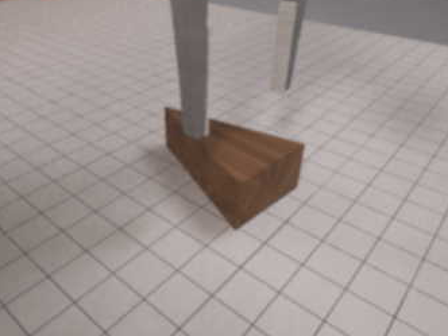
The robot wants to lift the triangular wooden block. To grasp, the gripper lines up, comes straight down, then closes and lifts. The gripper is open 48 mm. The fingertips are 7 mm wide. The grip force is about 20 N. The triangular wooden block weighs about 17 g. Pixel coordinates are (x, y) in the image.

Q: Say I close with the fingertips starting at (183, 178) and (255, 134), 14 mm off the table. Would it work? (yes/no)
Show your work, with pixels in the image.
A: Way in: clear.
The fingers overlap it by 9 mm from their tips.
Width at the pads: 25 mm
Once gripped, the pads press on it about 15° from head-on.
Weight: about 17 g
Center of mass: (230, 162), 4 mm horizontally from the middle of where it's gripped
The pads can hold that.
Answer: yes
